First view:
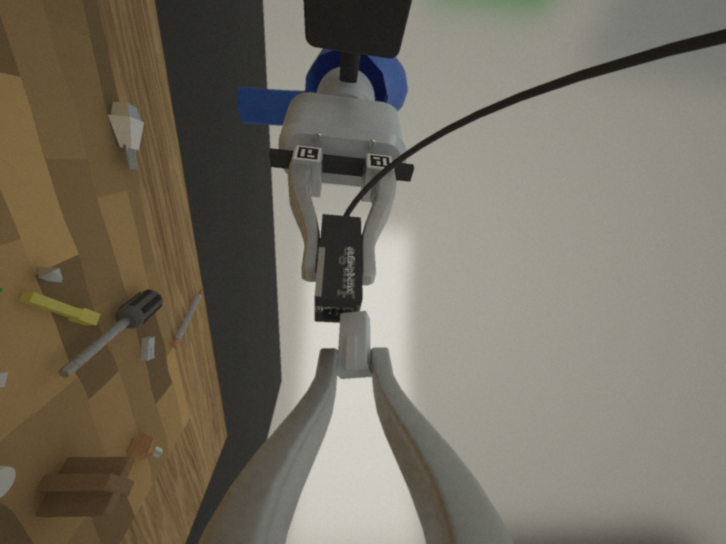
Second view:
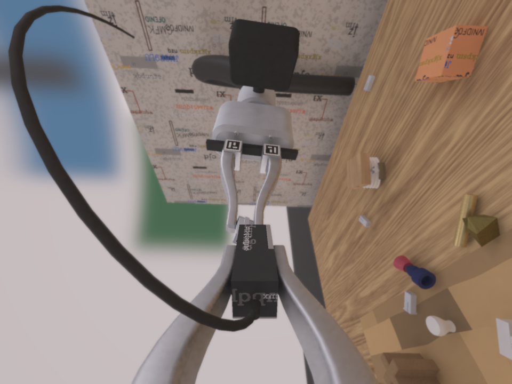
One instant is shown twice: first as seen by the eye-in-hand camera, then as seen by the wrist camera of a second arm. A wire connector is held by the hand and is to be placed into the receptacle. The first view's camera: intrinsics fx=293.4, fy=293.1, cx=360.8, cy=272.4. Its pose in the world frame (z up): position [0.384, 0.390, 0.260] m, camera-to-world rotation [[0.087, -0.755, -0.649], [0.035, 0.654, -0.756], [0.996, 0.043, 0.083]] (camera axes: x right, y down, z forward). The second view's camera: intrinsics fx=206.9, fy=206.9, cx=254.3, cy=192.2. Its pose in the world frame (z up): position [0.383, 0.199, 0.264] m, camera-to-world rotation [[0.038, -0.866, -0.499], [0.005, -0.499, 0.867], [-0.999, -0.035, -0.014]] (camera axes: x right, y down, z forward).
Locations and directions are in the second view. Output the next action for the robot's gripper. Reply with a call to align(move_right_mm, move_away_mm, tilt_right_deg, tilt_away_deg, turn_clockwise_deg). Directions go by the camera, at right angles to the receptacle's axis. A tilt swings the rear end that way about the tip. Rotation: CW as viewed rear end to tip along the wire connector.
align(8.2, -0.6, -1, 0, 21)

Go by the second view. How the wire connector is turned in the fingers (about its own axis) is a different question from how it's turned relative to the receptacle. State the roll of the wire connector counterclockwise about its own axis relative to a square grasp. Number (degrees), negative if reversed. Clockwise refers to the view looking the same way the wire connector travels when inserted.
15
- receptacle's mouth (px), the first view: x=337, y=314
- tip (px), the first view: x=355, y=316
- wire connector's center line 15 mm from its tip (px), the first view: x=354, y=348
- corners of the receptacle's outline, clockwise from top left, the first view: x=322, y=308, x=352, y=310, x=350, y=320, x=322, y=319
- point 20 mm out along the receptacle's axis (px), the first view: x=335, y=358
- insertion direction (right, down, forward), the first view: [-0.02, -0.79, 0.62]
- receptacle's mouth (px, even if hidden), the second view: x=254, y=240
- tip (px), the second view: x=242, y=240
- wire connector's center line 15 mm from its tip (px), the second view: x=244, y=229
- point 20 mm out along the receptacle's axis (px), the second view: x=254, y=226
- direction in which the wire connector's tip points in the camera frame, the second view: [-0.02, 0.32, -0.95]
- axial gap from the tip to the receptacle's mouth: 0.3 mm
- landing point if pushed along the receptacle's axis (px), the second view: x=242, y=240
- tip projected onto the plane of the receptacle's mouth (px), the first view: x=355, y=315

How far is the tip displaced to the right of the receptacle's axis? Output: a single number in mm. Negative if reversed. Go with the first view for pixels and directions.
8.1

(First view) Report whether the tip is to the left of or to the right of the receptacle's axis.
right

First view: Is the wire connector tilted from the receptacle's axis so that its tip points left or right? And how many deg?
right, 1 deg

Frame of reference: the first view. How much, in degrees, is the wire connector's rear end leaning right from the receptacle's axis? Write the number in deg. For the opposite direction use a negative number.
-1

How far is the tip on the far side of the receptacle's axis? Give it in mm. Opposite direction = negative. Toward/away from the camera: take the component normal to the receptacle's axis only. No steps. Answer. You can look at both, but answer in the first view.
0.8
